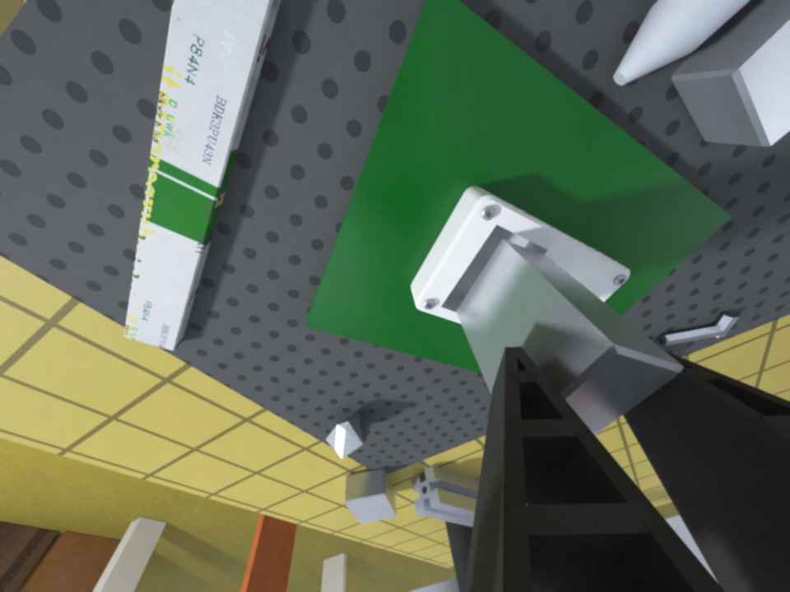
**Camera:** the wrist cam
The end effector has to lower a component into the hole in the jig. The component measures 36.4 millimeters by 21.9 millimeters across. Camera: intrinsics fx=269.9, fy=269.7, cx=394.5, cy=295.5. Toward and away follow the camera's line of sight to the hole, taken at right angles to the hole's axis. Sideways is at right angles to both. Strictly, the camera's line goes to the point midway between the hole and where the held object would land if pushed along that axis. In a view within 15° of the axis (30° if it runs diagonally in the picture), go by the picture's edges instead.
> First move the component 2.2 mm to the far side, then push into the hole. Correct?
Not yet. That move goes the wrong way. Roll the component 3 deg clockwise, as seen from its tail end. Shift the component 2.2 mm to the near side. Then slide it straight in.

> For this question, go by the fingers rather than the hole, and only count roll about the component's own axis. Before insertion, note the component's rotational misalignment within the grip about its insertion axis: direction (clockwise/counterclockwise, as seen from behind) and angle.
Clockwise, 22°

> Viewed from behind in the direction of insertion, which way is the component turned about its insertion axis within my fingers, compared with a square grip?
Clockwise

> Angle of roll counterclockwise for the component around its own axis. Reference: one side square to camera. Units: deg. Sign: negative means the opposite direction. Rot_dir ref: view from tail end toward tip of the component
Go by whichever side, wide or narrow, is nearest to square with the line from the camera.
28

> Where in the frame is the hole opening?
[491, 279]

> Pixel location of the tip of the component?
[498, 284]

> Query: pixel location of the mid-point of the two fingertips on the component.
[566, 367]

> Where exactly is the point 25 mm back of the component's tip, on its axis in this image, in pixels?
[525, 321]

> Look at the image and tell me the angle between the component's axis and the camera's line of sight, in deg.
39 deg

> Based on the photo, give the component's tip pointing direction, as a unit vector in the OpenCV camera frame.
[-0.07, -0.55, 0.83]

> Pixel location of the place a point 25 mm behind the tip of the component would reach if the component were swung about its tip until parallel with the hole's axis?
[528, 322]

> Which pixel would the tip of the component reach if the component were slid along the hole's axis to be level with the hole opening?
[496, 281]

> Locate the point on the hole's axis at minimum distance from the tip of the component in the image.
[493, 282]
